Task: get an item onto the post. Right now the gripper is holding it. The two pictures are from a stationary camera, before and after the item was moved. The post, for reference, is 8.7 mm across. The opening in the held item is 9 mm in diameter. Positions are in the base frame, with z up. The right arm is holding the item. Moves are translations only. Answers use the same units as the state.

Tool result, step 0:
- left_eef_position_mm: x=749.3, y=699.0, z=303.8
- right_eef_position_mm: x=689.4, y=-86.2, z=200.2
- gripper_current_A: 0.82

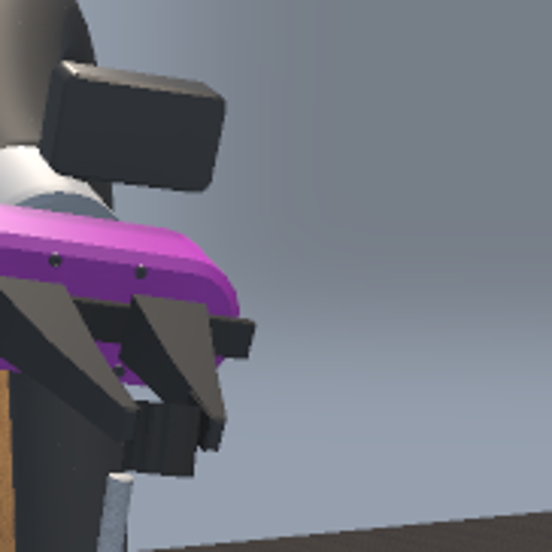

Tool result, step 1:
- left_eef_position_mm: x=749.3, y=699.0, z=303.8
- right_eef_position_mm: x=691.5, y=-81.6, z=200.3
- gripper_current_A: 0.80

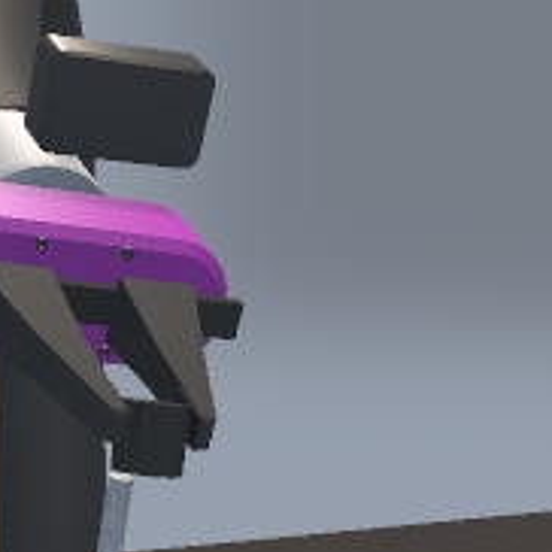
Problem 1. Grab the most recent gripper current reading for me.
0.80 A
